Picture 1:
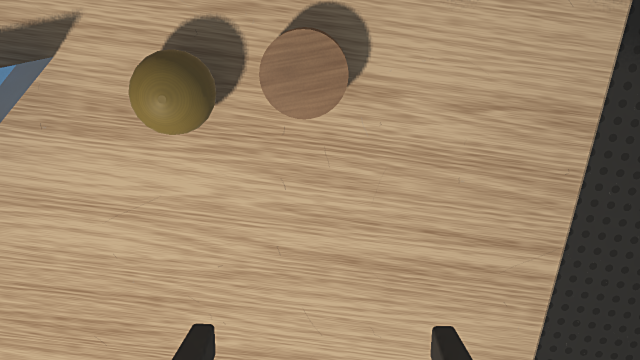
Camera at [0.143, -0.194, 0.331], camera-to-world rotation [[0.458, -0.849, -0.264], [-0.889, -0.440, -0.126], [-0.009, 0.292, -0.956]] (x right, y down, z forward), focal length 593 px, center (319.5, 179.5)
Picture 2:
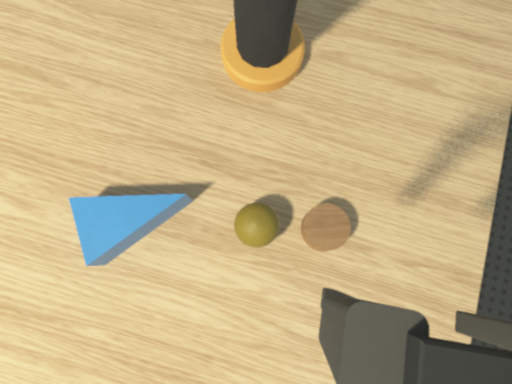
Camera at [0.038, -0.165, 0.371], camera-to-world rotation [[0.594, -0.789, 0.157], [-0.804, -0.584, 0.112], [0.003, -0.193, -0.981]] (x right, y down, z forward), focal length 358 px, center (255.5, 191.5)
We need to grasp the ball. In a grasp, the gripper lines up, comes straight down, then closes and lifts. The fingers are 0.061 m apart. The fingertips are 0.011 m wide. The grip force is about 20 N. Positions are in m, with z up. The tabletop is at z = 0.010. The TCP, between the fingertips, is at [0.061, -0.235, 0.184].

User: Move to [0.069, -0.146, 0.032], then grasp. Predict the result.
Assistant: It's held firmly, and lifts cleanly.

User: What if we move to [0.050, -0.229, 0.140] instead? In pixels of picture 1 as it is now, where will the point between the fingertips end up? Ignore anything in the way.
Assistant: [292, 290]

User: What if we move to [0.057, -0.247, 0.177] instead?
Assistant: [351, 352]

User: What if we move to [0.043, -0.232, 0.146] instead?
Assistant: [291, 316]

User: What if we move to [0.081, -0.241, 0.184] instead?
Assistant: [374, 291]
